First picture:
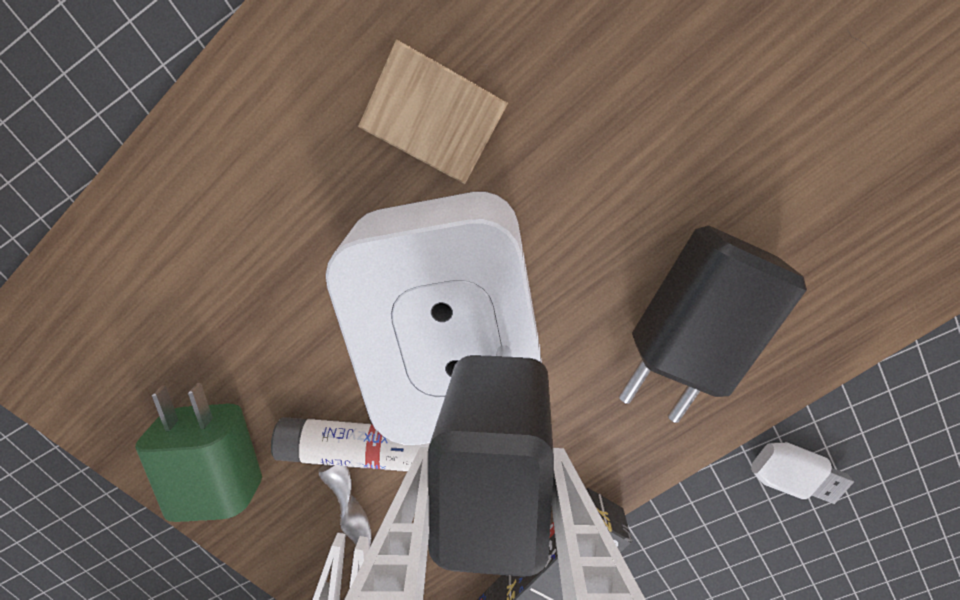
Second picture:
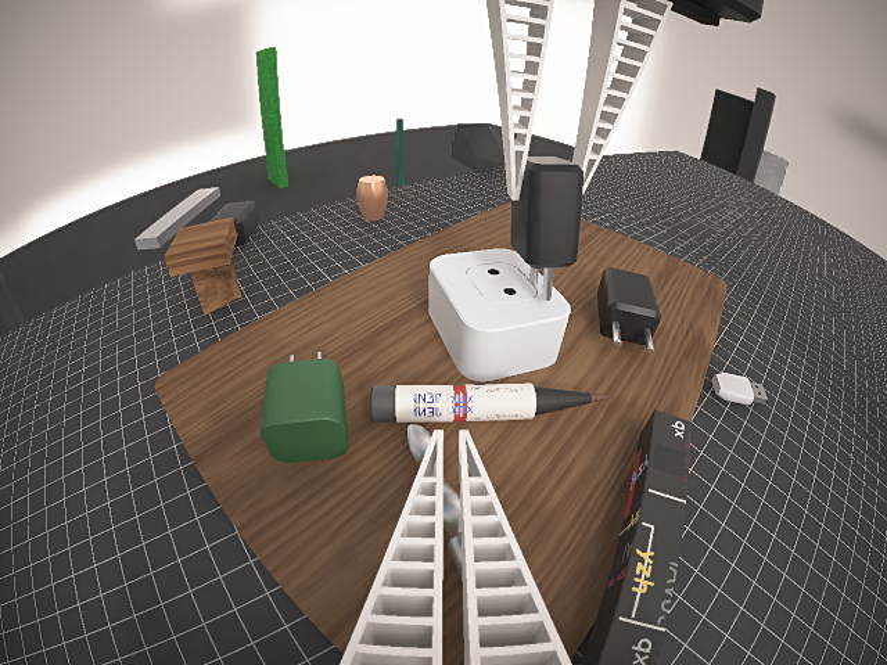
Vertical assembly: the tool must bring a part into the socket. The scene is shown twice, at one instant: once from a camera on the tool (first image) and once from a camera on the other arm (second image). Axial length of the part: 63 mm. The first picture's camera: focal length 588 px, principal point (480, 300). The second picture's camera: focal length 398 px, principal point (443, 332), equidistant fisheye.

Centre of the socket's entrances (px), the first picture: (448, 341)
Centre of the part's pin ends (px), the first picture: (503, 381)
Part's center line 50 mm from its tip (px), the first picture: (492, 476)
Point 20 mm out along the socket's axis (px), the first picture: (443, 377)
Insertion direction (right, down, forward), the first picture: [0.02, -0.41, 0.91]
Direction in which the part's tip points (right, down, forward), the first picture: [0.08, -0.28, 0.96]
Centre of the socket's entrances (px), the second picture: (501, 281)
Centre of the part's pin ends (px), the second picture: (539, 291)
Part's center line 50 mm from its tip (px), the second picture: (545, 189)
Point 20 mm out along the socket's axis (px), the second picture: (506, 245)
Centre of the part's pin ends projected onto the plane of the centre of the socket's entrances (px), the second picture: (539, 294)
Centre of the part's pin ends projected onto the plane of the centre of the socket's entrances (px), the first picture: (503, 378)
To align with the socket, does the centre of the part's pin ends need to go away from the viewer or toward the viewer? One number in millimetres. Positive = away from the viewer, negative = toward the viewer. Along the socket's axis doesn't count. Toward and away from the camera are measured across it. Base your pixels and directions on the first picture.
-11.5
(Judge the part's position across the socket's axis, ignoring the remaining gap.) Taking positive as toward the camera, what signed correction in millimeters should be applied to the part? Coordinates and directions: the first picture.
+11.5 mm
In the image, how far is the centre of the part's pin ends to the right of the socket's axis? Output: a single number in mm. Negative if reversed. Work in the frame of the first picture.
16.7
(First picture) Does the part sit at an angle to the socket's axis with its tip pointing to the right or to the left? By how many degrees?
Right, 3.9 degrees
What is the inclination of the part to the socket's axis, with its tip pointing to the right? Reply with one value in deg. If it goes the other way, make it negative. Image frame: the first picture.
3.9
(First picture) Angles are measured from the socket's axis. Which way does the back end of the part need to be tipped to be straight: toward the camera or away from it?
The back end needs to be tipped away from the camera.
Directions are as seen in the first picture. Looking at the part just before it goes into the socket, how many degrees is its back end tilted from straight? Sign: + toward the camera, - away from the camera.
+7.9°
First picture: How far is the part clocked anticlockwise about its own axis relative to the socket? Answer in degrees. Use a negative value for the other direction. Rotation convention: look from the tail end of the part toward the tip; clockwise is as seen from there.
-11.7
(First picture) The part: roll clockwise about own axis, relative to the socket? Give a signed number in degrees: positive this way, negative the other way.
11.7
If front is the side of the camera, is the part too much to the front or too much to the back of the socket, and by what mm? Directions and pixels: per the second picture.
Too much to the front, 5.5 mm.
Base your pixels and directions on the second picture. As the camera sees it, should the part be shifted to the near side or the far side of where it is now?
the far side
